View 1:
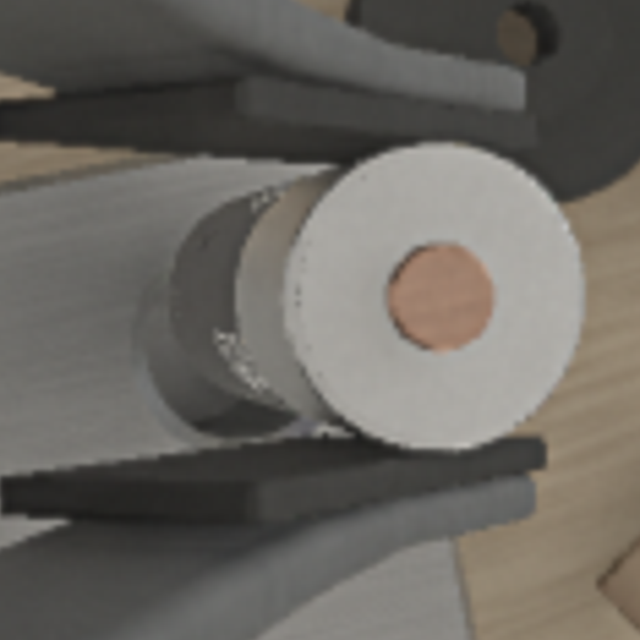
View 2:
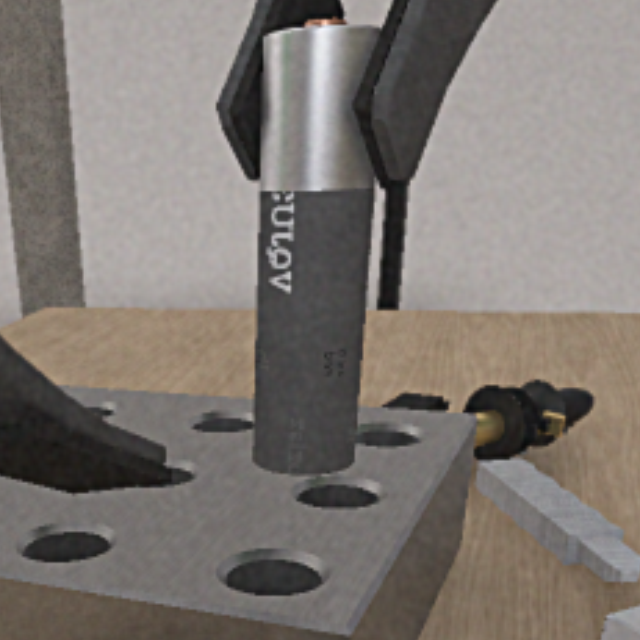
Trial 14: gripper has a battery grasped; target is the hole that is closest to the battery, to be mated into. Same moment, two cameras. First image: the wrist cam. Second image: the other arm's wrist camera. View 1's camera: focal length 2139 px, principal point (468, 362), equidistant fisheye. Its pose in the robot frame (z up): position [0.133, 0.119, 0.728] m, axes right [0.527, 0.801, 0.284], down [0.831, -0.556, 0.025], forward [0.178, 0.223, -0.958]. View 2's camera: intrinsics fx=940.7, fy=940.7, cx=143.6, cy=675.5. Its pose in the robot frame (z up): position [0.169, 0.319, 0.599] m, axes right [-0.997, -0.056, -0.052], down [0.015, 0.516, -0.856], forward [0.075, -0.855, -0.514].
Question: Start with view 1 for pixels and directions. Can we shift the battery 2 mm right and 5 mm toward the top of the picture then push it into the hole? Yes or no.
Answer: No. That move goes the wrong way. Tilt the battery's back end 2° right, pivoting on its tip. Shift the battery 2 mm right and 5 mm toward the bottom of the picture. Then push it straight in.
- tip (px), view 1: (269, 296)
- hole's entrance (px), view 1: (242, 346)
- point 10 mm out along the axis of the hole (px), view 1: (261, 348)
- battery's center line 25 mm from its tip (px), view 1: (318, 296)
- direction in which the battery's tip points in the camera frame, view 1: [-0.24, -0.03, 0.97]
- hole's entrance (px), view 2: (273, 570)
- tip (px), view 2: (302, 461)
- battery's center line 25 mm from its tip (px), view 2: (310, 316)
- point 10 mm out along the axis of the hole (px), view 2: (274, 522)
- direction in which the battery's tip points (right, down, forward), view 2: [0.03, 0.88, 0.48]
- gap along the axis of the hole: 22 mm
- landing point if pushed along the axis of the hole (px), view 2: (298, 573)
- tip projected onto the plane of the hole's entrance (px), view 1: (225, 297)
